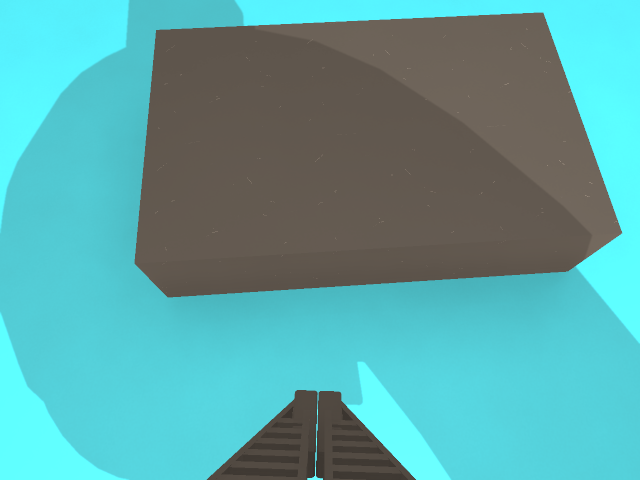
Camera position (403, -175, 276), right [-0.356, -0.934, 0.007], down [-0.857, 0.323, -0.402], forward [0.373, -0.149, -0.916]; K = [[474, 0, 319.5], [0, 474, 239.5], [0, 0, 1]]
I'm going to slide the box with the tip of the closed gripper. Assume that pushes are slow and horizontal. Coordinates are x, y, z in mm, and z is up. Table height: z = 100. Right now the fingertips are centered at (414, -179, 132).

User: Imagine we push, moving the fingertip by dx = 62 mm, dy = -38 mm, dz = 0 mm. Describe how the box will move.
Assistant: It slides along with almost no turn.

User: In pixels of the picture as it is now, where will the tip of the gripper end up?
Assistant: (358, 187)

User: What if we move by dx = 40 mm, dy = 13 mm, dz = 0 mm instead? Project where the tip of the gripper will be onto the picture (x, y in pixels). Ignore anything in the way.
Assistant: (233, 292)

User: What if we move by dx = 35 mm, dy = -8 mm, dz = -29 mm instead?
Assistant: (303, 309)
